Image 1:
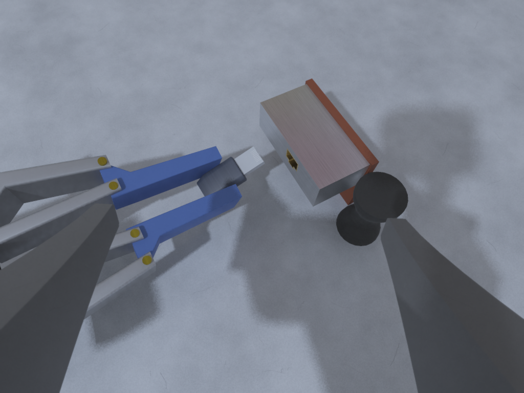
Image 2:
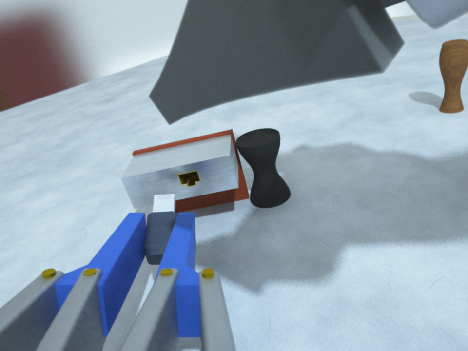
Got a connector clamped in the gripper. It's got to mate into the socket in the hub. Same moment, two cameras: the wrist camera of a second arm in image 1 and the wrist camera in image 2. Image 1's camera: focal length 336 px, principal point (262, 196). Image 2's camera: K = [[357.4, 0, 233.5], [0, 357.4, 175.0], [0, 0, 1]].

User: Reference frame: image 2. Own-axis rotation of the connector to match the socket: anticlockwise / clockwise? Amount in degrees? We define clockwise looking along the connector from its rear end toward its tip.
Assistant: 13.2° anticlockwise
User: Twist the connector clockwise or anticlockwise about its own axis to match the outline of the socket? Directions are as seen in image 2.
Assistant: anticlockwise
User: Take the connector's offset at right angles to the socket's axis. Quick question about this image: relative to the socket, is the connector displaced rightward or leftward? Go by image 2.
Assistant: It's displaced leftward.
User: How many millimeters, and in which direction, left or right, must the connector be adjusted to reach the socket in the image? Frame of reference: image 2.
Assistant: 11 mm, right
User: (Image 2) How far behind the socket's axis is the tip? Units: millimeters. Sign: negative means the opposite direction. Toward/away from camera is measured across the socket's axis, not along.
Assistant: 9
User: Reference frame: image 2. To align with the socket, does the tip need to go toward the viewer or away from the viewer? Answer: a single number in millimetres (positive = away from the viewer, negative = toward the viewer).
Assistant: -9
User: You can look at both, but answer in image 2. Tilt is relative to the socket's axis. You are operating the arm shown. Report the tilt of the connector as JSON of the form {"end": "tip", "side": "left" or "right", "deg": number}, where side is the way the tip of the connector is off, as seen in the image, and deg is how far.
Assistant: {"end": "tip", "side": "left", "deg": 10.0}
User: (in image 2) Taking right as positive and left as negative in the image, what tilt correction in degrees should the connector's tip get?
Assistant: 10.0°
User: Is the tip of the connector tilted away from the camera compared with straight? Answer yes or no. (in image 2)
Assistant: no
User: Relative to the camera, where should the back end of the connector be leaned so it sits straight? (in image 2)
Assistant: Toward the camera
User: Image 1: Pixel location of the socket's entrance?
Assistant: (291, 160)
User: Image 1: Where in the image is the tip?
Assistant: (259, 154)
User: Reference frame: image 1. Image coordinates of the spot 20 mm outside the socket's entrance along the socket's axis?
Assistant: (263, 173)
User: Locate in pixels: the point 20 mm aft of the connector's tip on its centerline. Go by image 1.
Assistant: (232, 172)
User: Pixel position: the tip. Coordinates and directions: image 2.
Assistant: (165, 197)
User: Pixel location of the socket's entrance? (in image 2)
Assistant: (189, 177)
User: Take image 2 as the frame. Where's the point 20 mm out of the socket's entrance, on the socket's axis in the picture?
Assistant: (185, 194)
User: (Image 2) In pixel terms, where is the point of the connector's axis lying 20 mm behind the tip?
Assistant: (163, 224)
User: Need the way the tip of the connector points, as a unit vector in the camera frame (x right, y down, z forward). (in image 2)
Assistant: [-0.08, -0.70, 0.71]
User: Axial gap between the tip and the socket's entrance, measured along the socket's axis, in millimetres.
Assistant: 15 mm
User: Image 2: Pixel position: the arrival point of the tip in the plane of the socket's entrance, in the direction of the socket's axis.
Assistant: (169, 185)
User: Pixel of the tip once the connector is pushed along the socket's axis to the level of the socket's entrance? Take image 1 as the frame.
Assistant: (280, 145)
